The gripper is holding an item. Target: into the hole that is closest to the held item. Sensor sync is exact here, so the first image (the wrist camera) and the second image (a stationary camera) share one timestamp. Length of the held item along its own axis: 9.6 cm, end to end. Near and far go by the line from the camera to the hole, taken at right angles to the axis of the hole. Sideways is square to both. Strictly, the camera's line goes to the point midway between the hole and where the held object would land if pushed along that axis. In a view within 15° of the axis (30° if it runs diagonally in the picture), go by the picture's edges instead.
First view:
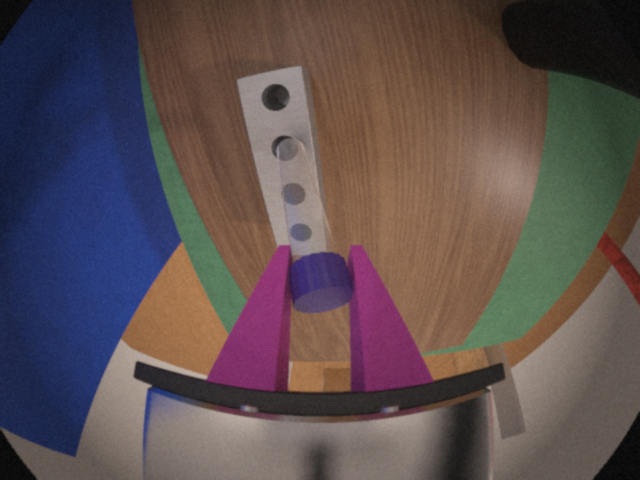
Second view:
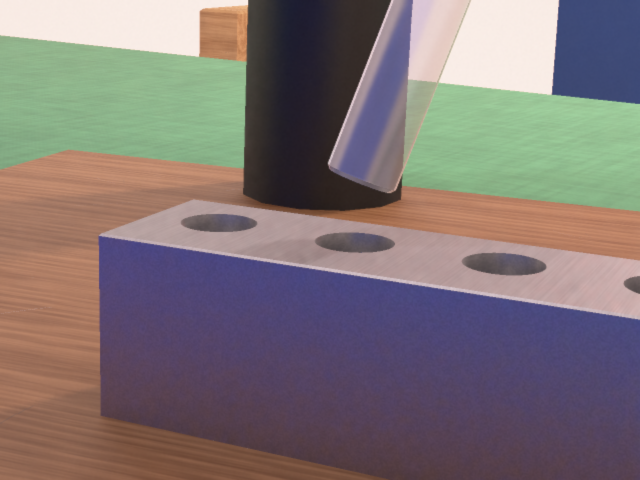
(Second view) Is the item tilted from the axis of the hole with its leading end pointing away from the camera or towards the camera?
Towards

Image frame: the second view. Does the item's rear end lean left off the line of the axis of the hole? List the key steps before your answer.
Leading end at [360, 180]
30 mm back along its center line: [409, 57]
If it were straight, that would be at [365, 48]
The difference has a component of 44.1 px right
At about 4.47 px/mm, that's 44.1 / 4.47 = 9.9 mm
Its rear end leans asin(9.9 / 30) = 19° that way, so its leading end points left
Answer: No

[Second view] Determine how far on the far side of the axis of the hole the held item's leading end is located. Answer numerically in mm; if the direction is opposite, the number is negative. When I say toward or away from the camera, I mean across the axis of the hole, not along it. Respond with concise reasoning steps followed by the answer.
The second view: leading end at [360, 180], hole at [354, 242]
The first view: leading end at [290, 149], hole at [284, 148]
Let g be the gap along the axis, d the offset away from the second view's camera, and s the offset to the right in the second view
s ≈ 0.7 mm
In the second view it looks 14.1 mm out along the axis: 0.97 g + 0.25 d = 14.1
In the first view it looks -1.2 mm out along the axis: 0.33 g - 0.87 d + 0.37 s = -1.2
Solving: g = 12.8 mm, d = 6.6 mm
Answer: 6.6

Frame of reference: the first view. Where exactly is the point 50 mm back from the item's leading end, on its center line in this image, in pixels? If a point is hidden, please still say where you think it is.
[302, 204]

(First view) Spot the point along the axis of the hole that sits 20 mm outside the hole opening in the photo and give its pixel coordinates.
[278, 157]

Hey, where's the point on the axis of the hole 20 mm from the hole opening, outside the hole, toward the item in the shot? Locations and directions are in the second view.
[358, 155]

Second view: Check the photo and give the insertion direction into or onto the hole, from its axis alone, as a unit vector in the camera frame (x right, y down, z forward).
[-0.03, 0.97, 0.25]

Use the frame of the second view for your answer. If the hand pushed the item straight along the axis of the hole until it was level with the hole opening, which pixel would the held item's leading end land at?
[358, 235]

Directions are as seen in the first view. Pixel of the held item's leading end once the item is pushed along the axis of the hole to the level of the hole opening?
[293, 144]

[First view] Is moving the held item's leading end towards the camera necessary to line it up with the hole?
No

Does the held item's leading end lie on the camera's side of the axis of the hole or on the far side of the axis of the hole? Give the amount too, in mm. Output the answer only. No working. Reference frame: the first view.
Camera's side, 5.7 mm

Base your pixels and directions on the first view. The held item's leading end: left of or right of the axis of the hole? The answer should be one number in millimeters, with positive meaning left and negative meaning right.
-3.4
